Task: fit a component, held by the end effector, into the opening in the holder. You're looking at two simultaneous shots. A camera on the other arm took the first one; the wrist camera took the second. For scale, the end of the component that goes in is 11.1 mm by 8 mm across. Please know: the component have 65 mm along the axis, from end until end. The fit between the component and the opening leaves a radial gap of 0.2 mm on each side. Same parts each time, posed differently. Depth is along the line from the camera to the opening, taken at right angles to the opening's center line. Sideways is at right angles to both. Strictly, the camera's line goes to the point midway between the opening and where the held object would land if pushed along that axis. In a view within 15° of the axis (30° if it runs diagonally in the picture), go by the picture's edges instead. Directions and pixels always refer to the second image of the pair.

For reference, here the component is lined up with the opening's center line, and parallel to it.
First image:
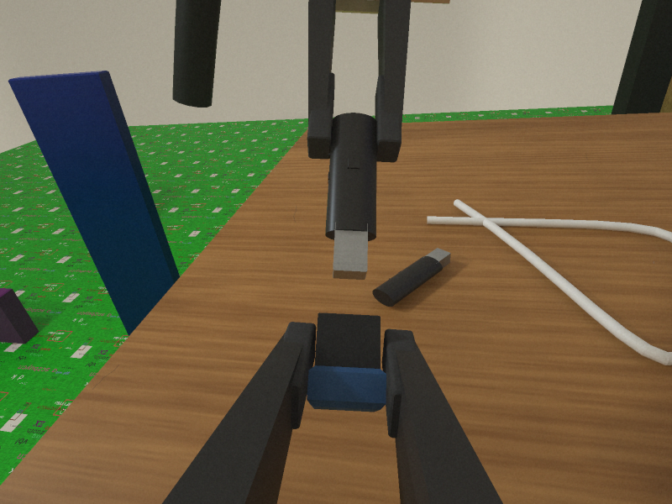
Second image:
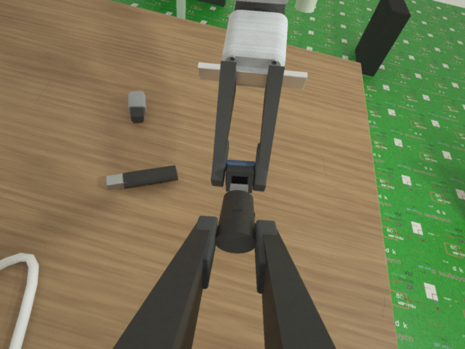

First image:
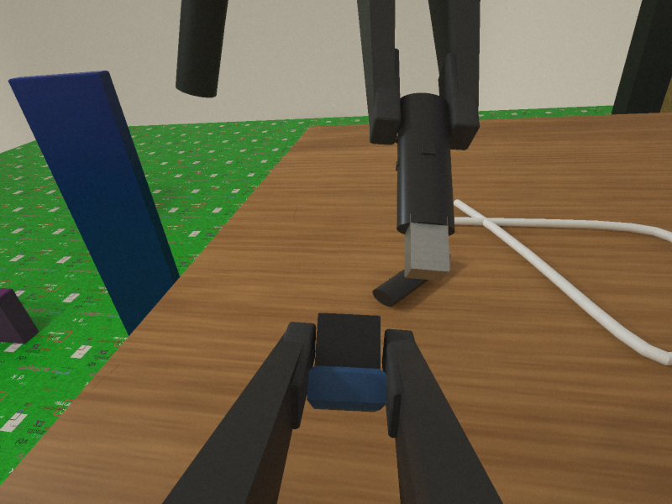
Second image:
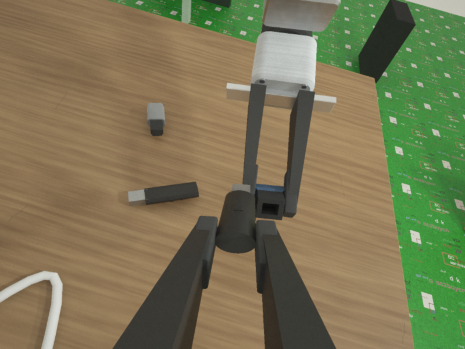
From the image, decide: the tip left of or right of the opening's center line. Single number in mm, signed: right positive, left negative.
-18

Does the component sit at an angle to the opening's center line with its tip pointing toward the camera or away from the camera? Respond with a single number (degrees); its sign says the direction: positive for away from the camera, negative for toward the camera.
0

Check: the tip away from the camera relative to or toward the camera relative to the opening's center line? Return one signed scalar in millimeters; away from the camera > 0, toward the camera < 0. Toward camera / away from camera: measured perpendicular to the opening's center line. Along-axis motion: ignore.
-20

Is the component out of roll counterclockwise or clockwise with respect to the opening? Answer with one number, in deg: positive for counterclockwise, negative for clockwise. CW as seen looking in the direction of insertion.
2

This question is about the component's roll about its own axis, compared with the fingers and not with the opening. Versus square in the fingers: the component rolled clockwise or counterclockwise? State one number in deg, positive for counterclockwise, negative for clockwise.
0

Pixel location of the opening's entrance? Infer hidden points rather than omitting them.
x=270, y=209

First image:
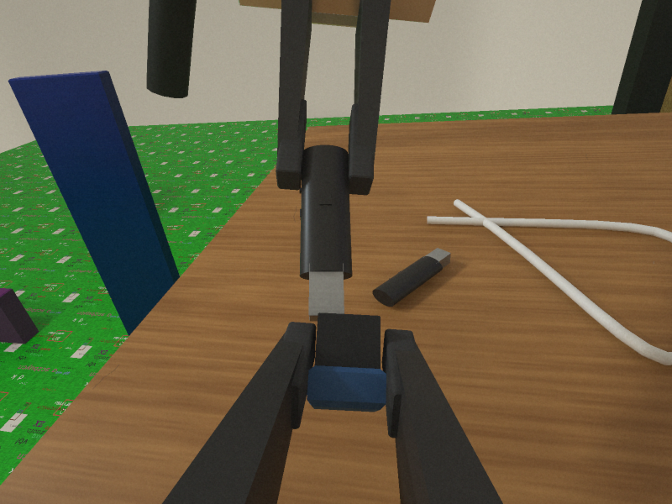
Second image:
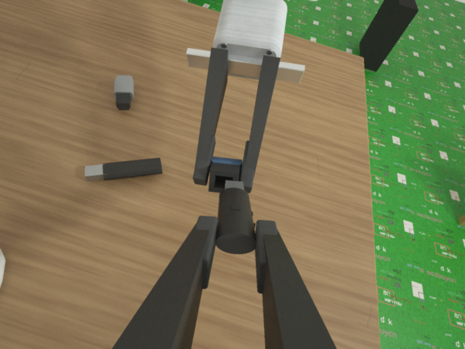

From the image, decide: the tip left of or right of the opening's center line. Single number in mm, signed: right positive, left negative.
7

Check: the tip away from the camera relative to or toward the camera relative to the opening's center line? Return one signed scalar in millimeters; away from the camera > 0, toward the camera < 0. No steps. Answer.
1

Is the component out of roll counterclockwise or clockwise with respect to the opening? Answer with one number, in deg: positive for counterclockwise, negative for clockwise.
1

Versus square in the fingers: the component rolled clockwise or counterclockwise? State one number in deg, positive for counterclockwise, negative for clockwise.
-2

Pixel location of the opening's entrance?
x=223, y=182

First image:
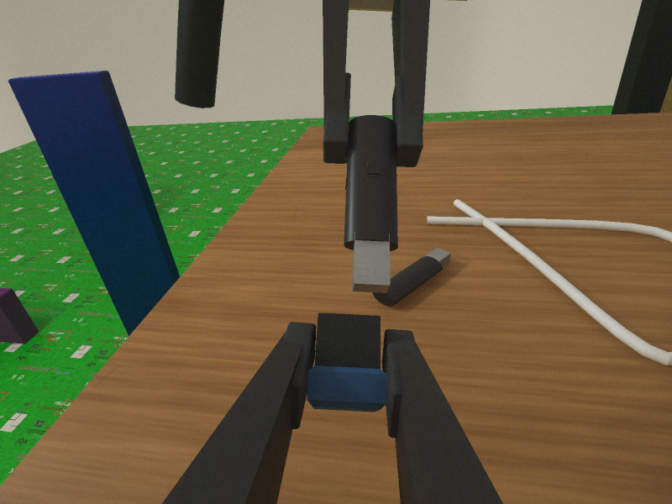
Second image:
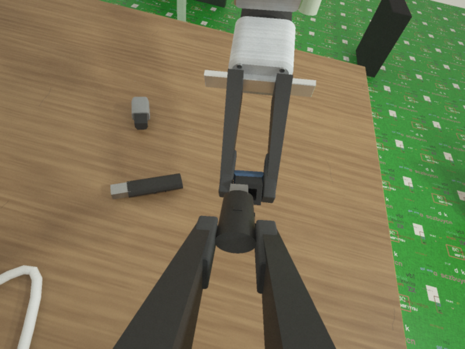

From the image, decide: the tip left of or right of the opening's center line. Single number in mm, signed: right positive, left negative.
-6

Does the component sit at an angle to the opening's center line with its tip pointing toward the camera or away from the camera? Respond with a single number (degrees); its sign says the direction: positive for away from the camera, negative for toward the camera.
0

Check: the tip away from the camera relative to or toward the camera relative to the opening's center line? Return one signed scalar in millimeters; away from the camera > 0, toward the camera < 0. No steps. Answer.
-6

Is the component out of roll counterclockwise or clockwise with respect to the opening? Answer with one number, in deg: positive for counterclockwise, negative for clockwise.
0

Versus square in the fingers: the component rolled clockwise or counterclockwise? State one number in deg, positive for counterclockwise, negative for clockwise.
0

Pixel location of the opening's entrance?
x=248, y=194

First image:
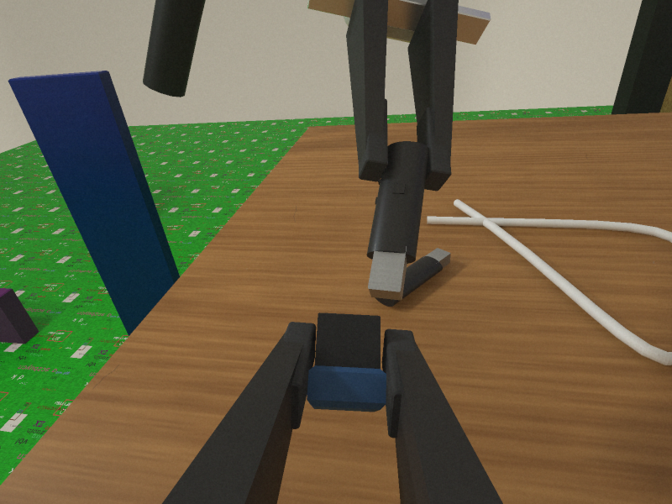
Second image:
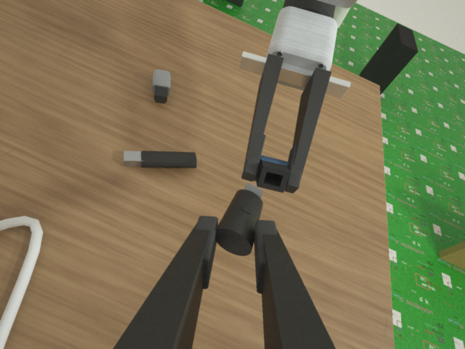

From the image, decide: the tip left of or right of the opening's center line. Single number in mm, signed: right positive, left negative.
-15

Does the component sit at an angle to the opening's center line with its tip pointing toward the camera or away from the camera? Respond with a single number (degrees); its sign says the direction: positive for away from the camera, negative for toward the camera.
2

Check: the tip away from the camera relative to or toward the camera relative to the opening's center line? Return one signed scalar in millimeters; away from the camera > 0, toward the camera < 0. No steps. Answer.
1

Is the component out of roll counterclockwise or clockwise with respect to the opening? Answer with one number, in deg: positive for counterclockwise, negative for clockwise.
-14

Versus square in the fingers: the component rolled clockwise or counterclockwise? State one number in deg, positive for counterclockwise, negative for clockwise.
-24

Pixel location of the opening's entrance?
x=273, y=179

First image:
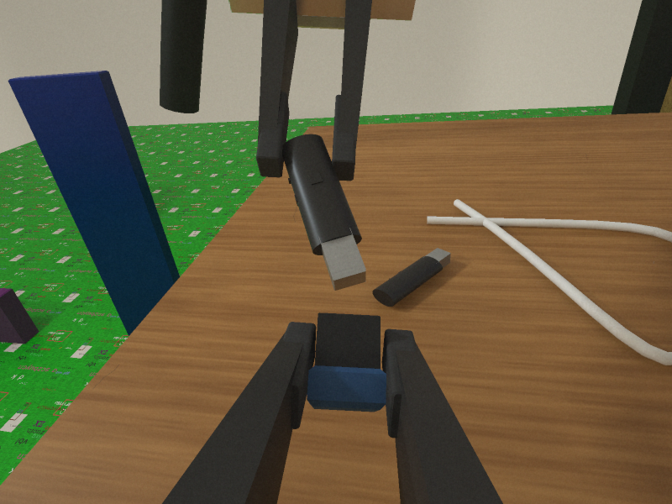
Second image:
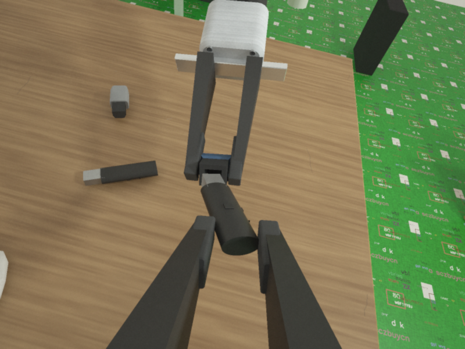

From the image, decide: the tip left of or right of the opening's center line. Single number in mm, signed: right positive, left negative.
-1

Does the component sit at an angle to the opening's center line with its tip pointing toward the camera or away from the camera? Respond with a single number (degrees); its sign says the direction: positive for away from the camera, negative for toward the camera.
-2

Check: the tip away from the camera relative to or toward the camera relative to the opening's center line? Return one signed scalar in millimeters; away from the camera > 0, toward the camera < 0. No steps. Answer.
-1

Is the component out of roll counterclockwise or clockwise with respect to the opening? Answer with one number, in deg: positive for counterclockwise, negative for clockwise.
-4

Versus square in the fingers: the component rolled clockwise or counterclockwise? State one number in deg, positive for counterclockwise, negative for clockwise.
-5

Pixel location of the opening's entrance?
x=212, y=175
